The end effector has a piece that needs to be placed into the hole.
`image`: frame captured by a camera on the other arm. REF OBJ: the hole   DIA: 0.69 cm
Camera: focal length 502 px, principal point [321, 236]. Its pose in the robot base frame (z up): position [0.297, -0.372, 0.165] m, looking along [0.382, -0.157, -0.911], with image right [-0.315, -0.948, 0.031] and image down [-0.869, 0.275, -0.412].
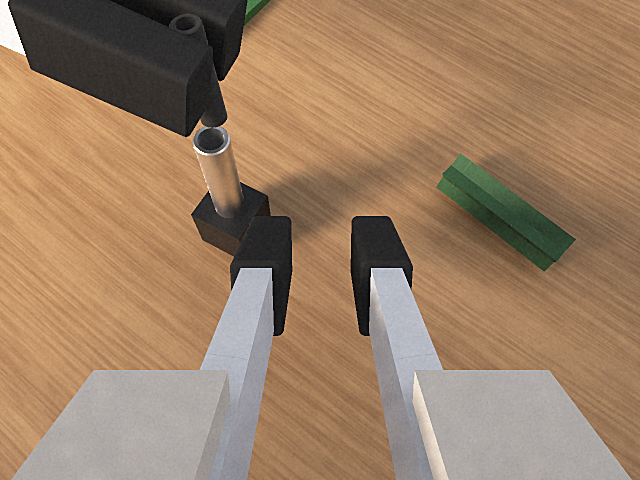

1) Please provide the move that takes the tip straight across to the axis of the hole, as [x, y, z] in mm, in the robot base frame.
[1.7, 2.1, 0.0]
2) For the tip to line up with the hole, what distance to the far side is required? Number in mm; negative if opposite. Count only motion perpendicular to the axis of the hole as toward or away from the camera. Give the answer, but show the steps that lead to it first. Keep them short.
Tip at [214, 117], hole at [210, 139]
Gap along the axis ≈ 10.1 mm
Pushed straight in, it lands at [220, 142]
Its miss has a component of 5.4 px to the near side
Scale that way ≈ 3.22 px/mm
Offset = 5.4 / 3.22 = 1.7 mm
Answer: 1.7
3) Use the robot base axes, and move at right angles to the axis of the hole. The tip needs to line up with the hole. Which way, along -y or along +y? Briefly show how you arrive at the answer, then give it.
Move right ≈ -2.1 mm, along [-0.02, -1.00, 0.00]
Move to the far side ≈ 1.7 mm, along [1.00, -0.02, 0.00]
y: -2.1 × -1.0 + 1.7 × -0.02 = 2.1 mm
Answer: +y
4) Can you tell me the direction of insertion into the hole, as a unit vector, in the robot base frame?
[0.00, 0.00, -1.00]
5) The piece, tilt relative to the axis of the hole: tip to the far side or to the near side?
Near side
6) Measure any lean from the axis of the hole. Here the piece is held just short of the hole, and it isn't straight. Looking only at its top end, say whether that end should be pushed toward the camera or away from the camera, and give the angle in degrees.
Toward the camera, 7°
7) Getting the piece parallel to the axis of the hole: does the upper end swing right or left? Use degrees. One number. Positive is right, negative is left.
2
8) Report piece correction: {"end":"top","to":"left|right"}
{"end":"top","to":"right"}
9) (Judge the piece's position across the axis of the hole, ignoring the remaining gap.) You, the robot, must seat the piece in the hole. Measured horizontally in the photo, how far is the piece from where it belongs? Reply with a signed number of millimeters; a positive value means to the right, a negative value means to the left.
+2.1 mm
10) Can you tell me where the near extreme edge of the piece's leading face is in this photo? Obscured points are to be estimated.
[216, 127]
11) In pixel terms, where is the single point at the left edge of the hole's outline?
[197, 142]
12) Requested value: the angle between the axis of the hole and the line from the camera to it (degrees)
37
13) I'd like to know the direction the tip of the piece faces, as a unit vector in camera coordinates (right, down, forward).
[0.03, 0.51, 0.86]
